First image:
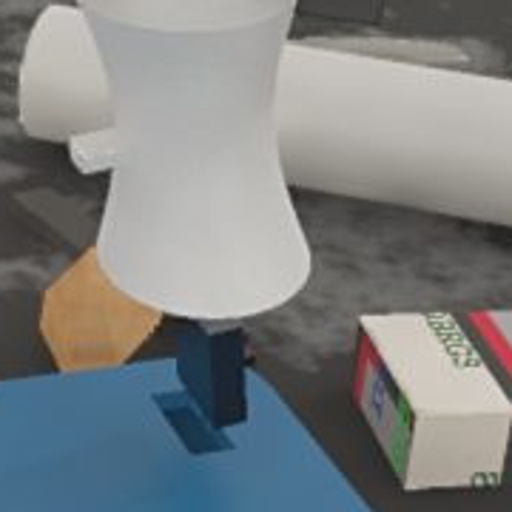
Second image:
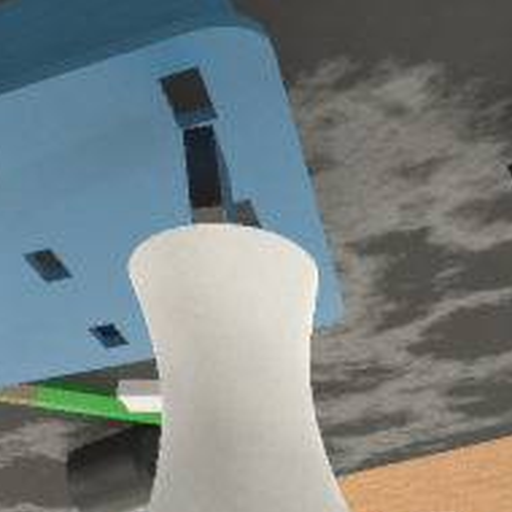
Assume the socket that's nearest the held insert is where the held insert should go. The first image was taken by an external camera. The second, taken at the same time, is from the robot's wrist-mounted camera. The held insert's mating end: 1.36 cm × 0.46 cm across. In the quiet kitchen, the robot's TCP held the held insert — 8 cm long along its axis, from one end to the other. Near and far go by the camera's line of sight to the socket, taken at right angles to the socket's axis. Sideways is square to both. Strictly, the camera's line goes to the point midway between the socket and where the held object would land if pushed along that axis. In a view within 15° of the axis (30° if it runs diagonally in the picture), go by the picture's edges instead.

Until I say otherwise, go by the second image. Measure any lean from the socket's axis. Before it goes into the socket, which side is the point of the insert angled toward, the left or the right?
It's angled toward the right.
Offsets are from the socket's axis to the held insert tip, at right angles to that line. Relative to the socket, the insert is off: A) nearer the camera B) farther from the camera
B
